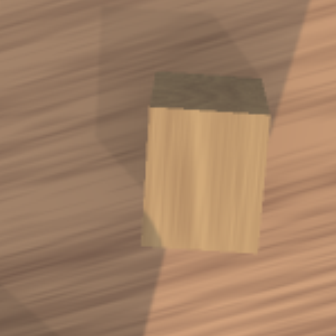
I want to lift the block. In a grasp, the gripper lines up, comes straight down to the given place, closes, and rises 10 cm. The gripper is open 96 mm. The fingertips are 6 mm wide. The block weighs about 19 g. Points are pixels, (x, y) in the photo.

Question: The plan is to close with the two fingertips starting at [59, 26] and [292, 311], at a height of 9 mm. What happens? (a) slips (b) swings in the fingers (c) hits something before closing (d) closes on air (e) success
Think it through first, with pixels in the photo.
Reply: Way in: clear.
The fingers overlap it by 25 mm from their tips.
They meet a corner or a slope.
That's too steep for friction to hold.
Answer: a
